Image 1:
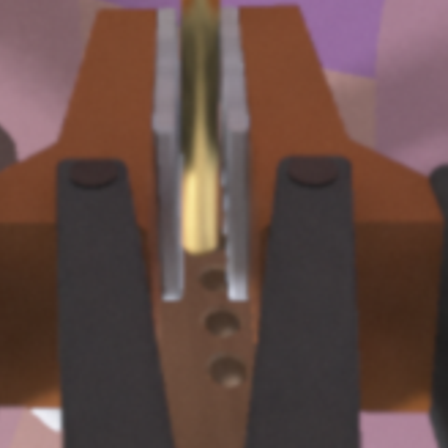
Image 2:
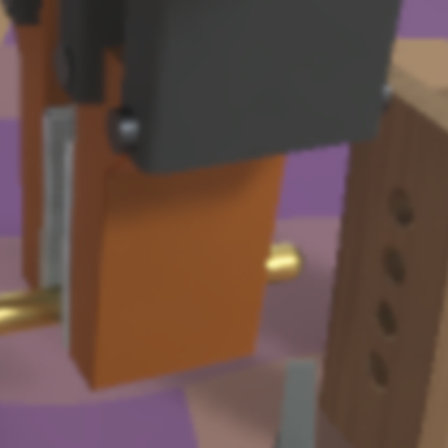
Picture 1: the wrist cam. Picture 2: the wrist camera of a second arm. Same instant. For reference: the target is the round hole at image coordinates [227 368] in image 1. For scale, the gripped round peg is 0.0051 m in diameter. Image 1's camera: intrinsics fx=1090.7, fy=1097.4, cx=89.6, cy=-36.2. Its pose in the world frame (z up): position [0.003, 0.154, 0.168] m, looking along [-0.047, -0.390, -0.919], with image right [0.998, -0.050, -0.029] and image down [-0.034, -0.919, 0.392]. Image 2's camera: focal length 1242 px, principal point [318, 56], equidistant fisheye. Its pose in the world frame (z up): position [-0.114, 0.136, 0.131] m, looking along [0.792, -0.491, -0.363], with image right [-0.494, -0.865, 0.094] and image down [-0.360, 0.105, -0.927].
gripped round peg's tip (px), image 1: [199, 252]
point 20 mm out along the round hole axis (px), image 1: [227, 252]
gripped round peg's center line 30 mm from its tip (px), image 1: [200, 57]
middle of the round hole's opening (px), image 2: [400, 208]
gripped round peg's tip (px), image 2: [301, 259]
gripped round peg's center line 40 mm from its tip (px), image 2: [17, 312]
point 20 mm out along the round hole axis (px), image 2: [278, 232]
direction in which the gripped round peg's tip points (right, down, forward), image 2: [0.87, -0.10, 0.48]
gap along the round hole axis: 18 mm
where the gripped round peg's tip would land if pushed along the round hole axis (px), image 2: [411, 235]
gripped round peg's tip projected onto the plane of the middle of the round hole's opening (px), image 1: [200, 355]

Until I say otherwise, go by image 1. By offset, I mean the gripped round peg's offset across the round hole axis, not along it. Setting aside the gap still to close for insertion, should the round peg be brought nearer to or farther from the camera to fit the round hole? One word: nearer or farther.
nearer

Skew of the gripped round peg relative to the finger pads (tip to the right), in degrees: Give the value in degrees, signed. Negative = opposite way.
-2

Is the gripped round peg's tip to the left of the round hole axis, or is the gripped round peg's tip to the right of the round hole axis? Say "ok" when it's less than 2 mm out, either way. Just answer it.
left

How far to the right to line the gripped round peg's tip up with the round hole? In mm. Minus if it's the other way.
4

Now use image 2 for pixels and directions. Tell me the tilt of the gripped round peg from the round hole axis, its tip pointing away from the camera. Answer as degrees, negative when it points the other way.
-1
